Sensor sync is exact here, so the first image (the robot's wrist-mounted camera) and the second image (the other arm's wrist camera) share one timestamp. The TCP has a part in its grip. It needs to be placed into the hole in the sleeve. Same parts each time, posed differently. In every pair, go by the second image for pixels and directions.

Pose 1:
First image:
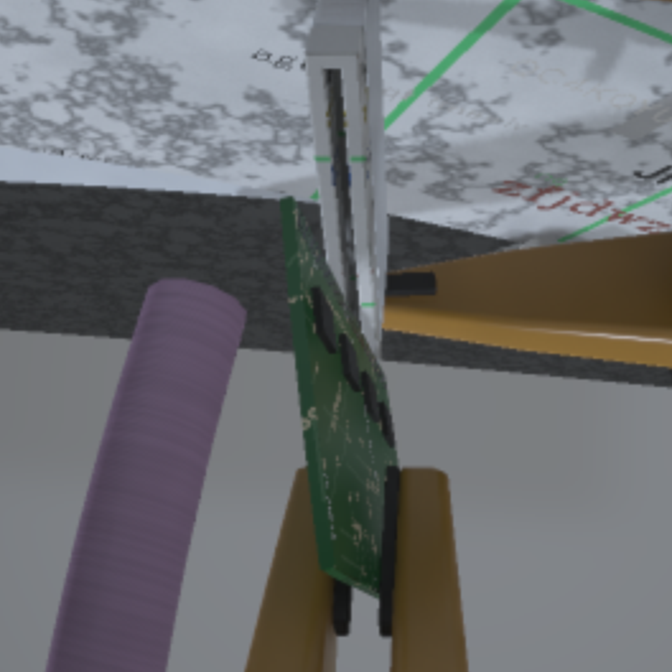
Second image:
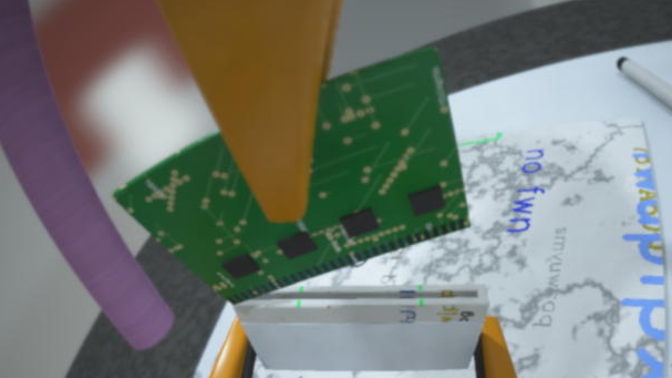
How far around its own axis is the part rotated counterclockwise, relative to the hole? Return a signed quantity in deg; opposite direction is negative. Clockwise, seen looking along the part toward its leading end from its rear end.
8.8

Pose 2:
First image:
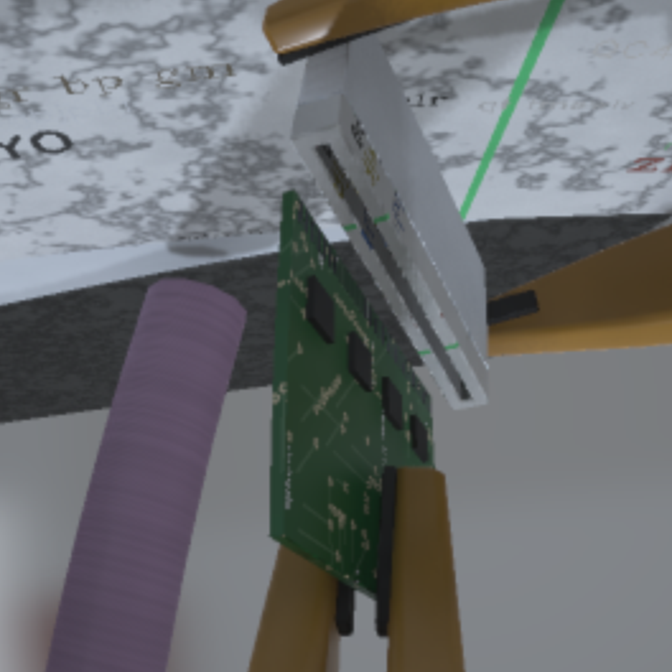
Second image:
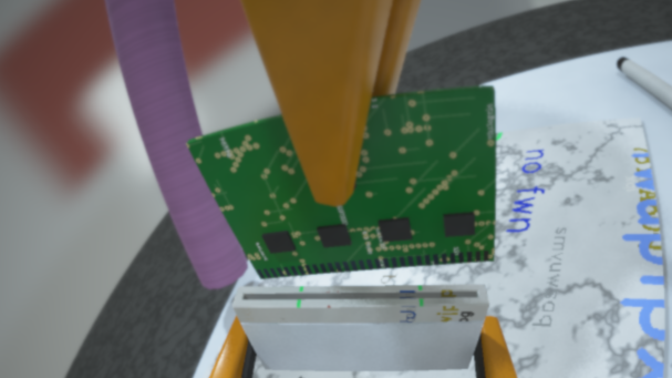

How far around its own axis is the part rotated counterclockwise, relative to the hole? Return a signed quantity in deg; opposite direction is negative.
-4.0

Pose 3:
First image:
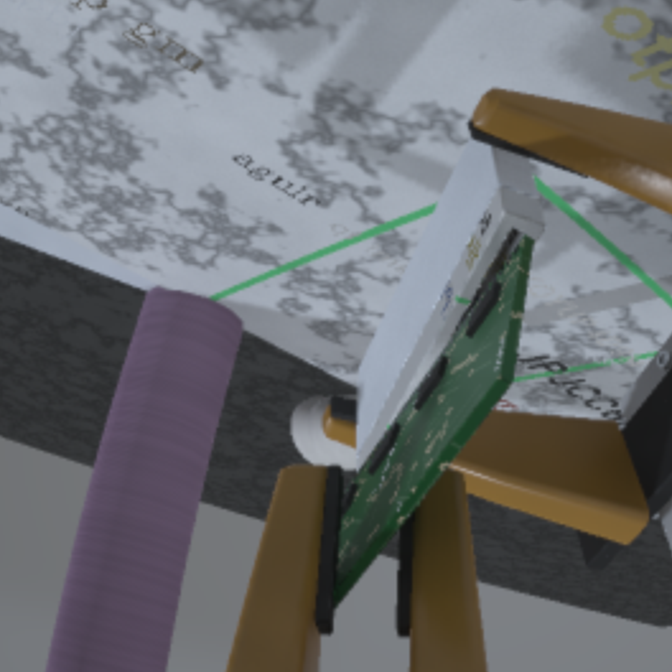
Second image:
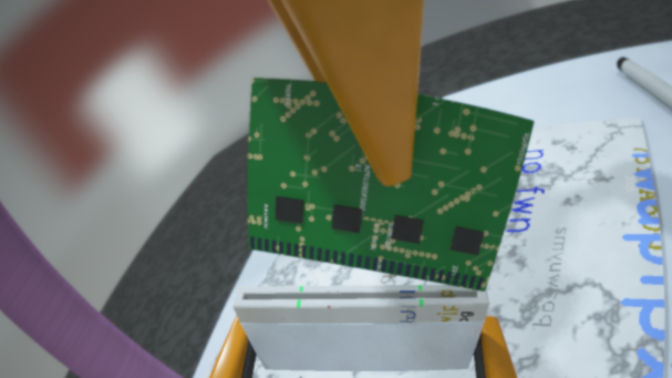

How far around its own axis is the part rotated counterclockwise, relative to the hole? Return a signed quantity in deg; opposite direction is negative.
-7.7
